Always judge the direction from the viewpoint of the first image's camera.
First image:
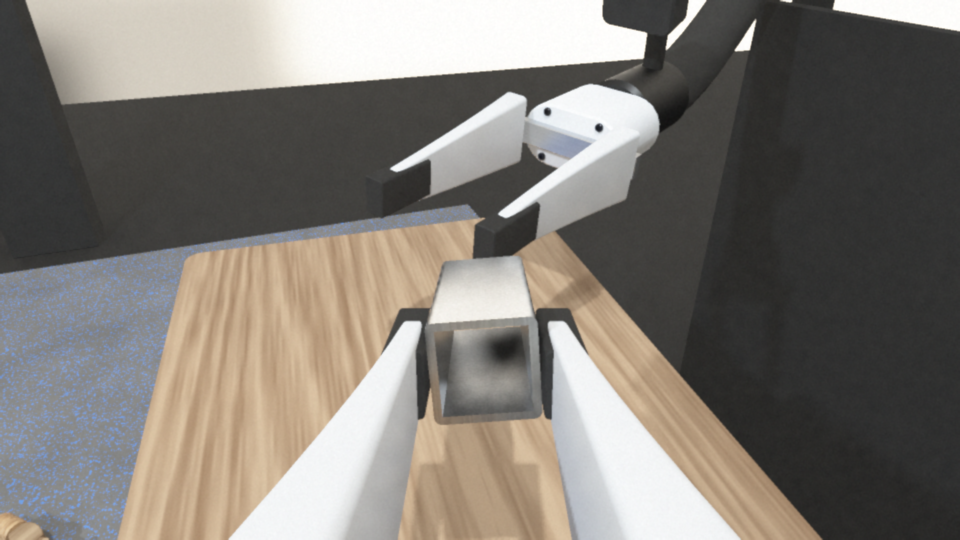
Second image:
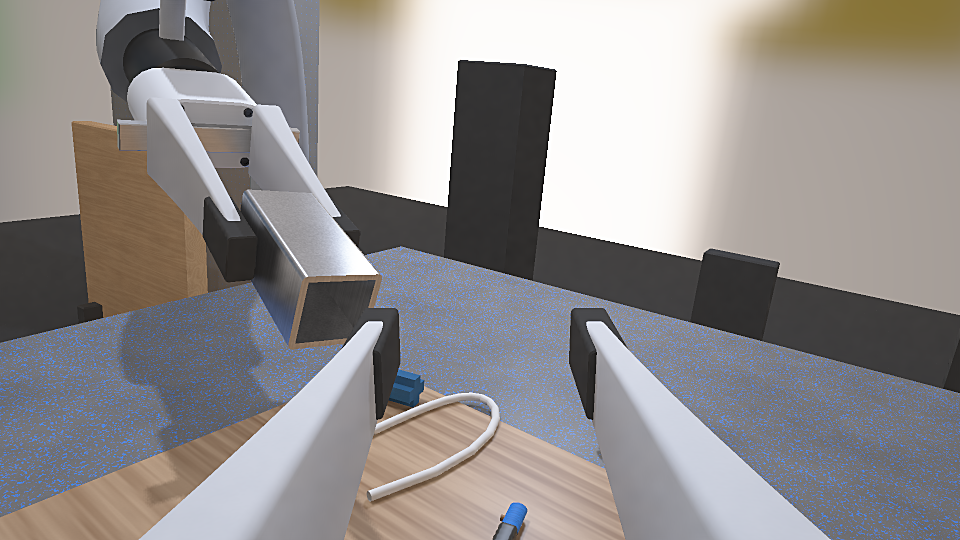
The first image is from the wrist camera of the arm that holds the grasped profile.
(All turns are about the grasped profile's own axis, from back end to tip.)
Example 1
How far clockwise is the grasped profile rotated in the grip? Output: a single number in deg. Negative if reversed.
-4
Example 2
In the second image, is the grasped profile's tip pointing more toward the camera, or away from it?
Toward
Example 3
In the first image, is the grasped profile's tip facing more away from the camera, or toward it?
Away
